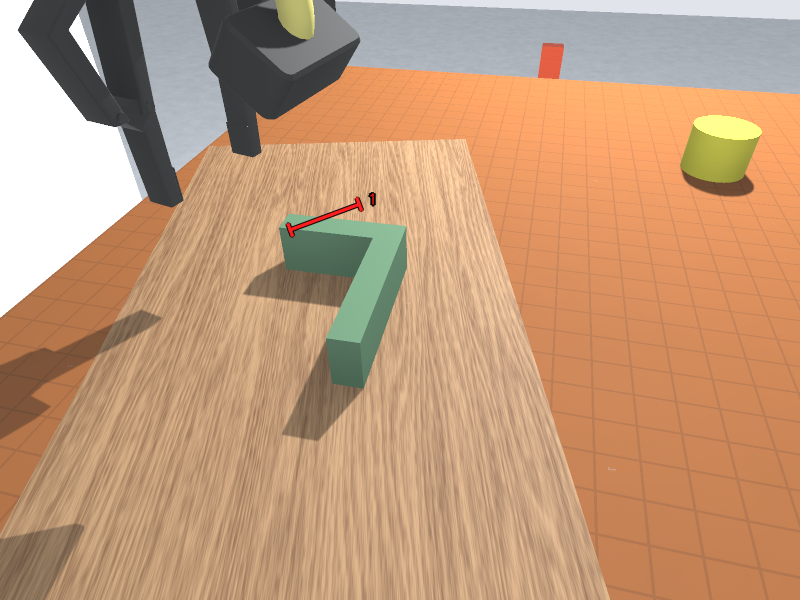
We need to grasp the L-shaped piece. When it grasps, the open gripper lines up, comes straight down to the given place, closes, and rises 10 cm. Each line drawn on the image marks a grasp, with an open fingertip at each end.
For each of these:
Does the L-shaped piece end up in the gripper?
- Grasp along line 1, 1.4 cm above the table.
No
